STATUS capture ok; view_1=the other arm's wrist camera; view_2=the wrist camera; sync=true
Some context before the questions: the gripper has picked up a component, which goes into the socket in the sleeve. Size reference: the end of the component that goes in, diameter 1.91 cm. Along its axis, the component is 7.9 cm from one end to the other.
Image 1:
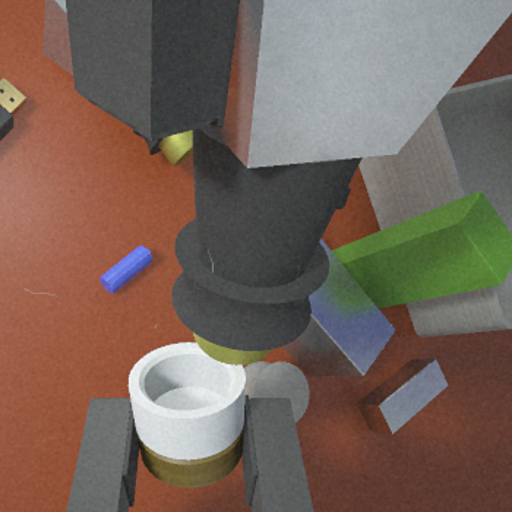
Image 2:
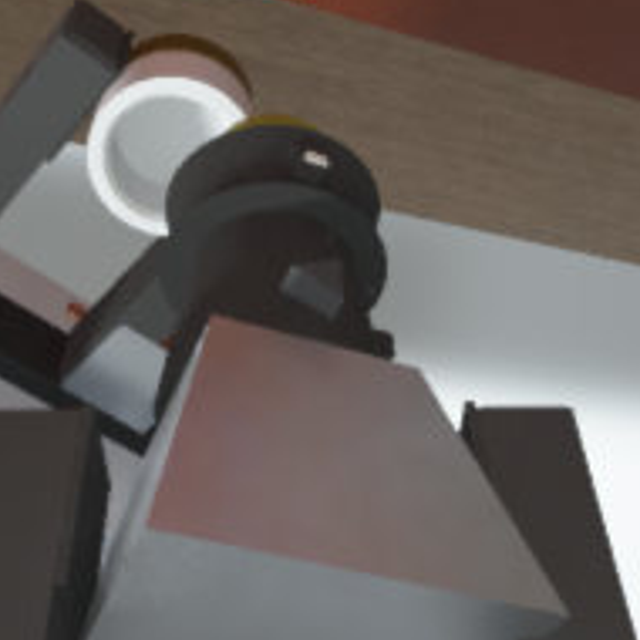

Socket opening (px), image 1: (186, 376)
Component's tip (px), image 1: (233, 335)
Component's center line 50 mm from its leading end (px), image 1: (284, 105)
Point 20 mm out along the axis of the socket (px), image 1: (181, 298)
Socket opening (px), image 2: (172, 160)
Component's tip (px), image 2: (271, 164)
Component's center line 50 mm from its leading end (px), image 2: (273, 431)
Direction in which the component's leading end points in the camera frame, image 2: [0.02, -0.70, 0.71]
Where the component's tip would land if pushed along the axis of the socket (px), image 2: (270, 155)
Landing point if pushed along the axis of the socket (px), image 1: (233, 348)

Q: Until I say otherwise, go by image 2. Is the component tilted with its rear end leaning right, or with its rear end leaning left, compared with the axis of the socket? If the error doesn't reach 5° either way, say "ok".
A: ok

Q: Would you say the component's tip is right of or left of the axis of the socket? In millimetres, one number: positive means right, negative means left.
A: 15

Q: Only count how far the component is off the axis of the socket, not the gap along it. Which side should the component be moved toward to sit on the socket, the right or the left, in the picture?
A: left

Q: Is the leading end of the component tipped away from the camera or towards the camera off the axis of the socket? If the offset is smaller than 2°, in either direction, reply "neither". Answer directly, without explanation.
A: Towards

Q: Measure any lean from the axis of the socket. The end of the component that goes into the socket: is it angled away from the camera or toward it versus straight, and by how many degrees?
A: Toward the camera, 14°

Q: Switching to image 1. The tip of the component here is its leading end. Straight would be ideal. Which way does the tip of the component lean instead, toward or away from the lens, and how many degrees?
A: Away from the lens, 12°
